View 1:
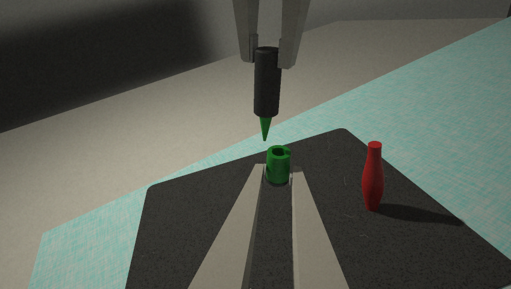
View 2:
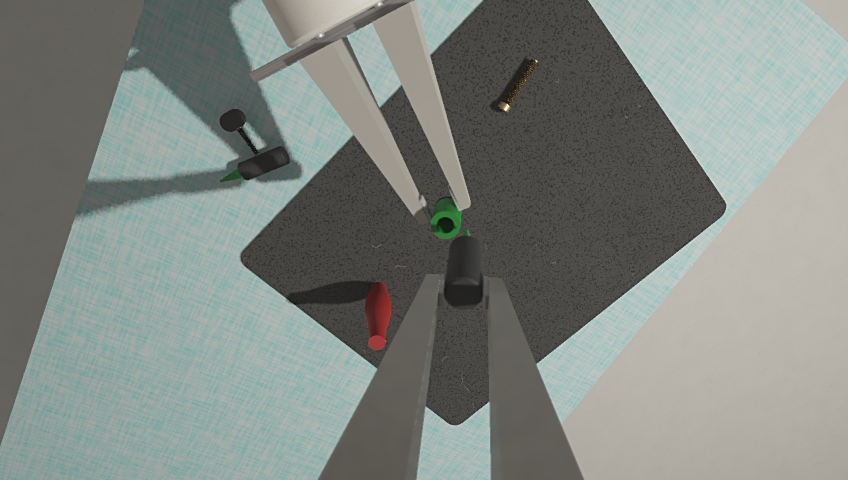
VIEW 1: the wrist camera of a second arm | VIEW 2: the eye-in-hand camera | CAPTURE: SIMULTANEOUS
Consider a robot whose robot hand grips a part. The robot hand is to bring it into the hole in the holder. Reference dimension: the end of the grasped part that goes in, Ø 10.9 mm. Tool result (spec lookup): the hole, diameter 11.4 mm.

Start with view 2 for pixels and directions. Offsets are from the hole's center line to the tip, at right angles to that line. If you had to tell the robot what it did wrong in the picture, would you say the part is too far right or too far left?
I'd say it's too far right.
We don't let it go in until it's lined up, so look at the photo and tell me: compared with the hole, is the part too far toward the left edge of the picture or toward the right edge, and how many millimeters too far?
Toward the right edge, 13.5 mm
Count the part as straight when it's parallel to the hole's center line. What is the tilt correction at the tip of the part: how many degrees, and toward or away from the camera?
2.2° away from the camera
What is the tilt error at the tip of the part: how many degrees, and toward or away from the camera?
2.2° toward the camera
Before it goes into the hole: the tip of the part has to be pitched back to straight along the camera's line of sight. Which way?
Away from the lens
